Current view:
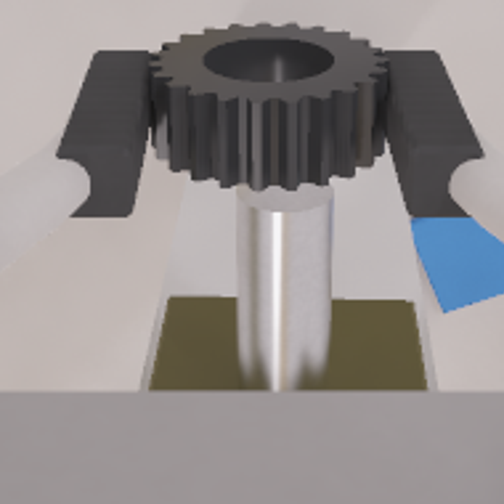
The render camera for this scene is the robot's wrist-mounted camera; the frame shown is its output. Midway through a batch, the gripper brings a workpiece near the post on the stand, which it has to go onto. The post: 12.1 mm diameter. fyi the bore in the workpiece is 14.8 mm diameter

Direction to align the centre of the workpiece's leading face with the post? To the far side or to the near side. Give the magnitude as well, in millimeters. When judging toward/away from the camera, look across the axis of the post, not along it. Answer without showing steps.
7.3 mm to the far side
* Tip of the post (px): (284,190)
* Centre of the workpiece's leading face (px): (268,140)
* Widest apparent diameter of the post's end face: 98 px
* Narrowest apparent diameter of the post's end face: 43 px
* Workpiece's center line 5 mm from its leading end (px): (268,99)
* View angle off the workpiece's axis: 66°
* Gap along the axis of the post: 9.9 mm
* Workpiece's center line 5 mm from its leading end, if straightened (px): (268,99)
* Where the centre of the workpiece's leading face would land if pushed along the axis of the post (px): (268,217)
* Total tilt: 0°
